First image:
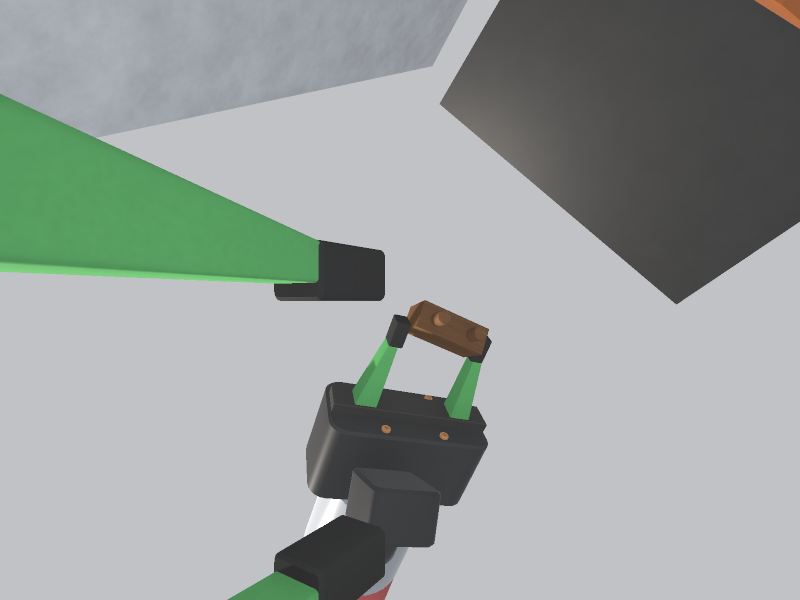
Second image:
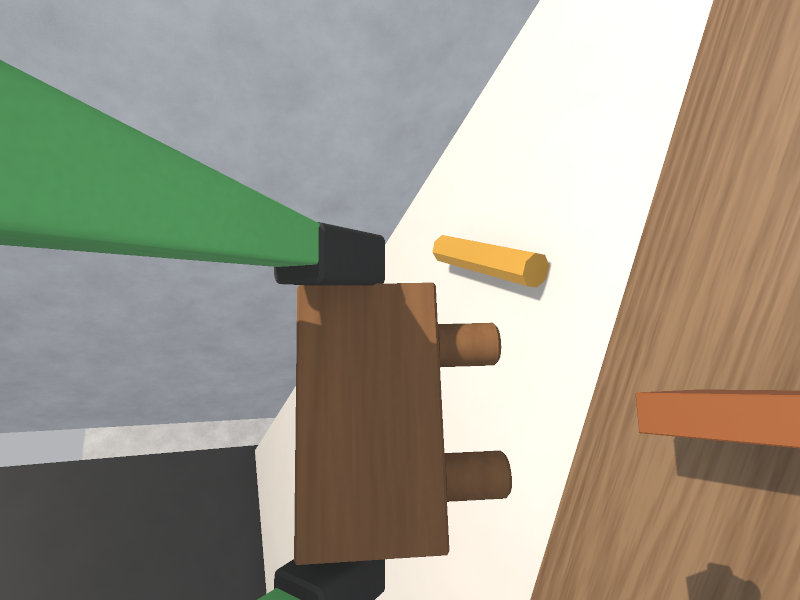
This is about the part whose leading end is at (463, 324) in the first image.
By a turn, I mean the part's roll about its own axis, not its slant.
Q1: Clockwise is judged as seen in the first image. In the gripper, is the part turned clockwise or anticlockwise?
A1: clockwise

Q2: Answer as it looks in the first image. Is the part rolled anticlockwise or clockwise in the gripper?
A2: clockwise

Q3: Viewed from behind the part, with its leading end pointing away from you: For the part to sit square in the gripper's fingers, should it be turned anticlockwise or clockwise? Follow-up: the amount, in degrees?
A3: 12° clockwise

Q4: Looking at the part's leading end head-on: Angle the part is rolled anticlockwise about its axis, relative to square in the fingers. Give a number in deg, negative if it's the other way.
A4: -12

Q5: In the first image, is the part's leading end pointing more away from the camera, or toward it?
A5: toward
